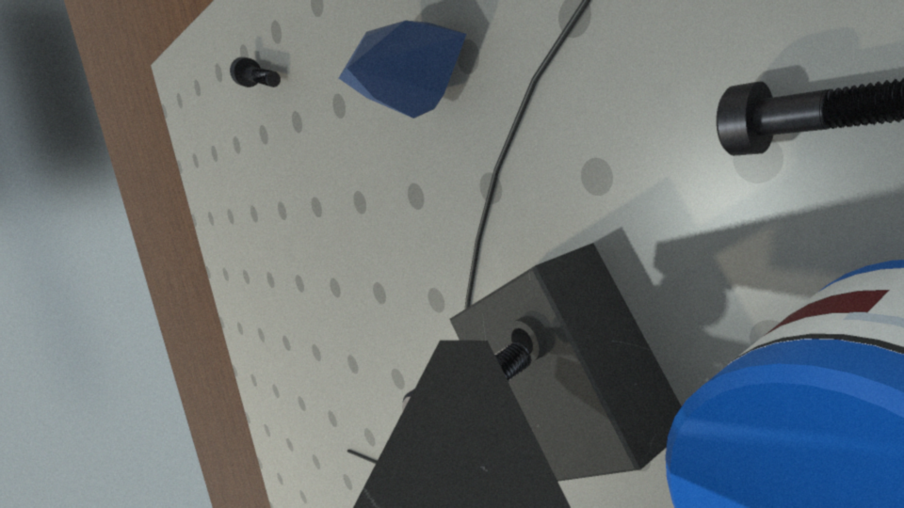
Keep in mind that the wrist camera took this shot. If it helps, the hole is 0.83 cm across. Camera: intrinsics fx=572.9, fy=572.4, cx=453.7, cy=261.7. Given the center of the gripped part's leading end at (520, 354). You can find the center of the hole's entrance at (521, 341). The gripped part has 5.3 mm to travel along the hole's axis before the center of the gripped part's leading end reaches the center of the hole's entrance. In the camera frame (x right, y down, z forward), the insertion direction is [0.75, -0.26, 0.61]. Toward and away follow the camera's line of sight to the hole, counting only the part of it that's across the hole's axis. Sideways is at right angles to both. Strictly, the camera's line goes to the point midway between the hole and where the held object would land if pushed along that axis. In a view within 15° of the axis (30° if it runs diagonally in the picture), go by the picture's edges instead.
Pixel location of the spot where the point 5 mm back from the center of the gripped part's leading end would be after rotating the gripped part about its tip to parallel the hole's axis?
(508, 361)
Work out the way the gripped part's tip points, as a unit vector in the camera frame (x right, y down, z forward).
[0.70, -0.34, 0.63]
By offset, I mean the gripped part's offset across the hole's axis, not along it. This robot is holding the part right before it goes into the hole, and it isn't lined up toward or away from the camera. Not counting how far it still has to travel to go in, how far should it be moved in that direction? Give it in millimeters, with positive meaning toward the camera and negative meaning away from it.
-3 mm
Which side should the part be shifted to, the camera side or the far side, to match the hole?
The far side, 3 mm.
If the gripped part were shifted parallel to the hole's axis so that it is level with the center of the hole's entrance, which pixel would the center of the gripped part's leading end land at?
(533, 347)
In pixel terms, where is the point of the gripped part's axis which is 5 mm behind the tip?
(508, 362)
